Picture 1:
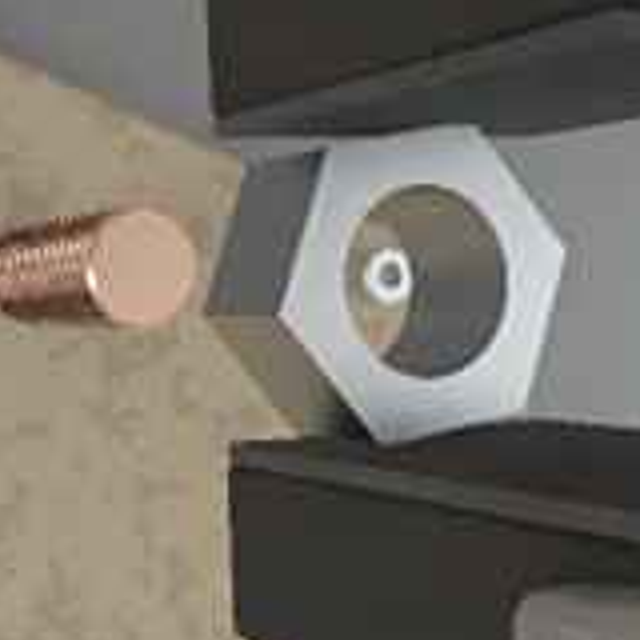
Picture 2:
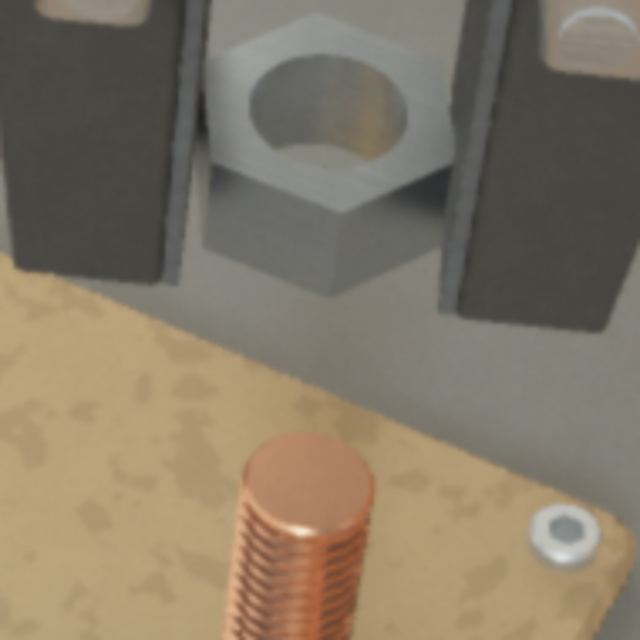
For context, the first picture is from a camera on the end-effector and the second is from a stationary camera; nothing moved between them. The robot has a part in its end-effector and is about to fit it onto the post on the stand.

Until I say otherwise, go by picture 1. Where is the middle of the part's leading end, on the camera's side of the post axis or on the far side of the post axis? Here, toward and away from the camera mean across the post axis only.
Camera's side
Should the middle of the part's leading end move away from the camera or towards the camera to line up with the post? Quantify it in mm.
1.5 mm away
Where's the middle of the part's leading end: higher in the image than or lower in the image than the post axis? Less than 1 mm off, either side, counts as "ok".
Lower
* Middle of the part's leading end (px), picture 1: [335, 285]
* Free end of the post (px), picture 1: [144, 265]
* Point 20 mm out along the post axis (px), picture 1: [283, 254]
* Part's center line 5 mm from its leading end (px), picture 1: [387, 283]
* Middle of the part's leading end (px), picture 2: [316, 199]
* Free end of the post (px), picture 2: [309, 480]
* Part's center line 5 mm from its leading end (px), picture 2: [323, 147]
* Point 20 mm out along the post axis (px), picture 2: [335, 296]
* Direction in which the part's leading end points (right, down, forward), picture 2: [-0.03, 0.65, 0.76]
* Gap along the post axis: 27.8 mm
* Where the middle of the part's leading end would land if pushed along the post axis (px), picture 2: [281, 462]
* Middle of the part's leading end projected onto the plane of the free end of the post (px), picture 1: [128, 293]
